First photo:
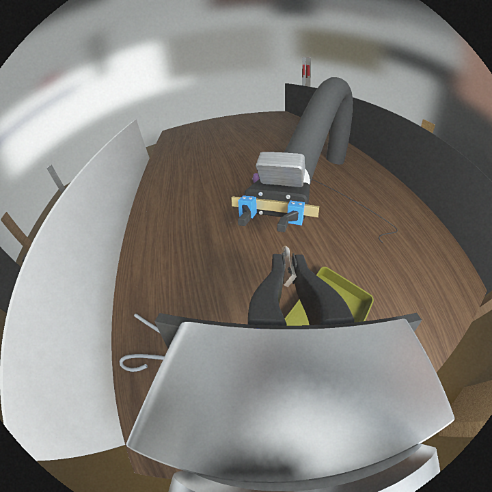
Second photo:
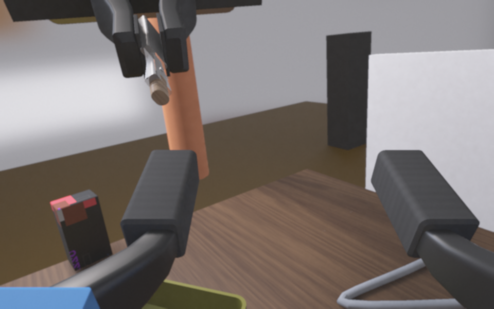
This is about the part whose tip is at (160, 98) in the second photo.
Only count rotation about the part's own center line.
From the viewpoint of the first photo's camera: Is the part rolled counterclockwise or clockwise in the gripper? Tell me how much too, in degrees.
clockwise, 29°
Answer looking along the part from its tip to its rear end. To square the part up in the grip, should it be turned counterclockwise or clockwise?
clockwise
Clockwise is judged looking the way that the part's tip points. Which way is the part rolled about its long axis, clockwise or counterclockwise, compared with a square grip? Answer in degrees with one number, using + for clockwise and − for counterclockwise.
29
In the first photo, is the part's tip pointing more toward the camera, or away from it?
away
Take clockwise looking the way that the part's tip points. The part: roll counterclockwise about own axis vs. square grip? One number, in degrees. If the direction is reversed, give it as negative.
-29
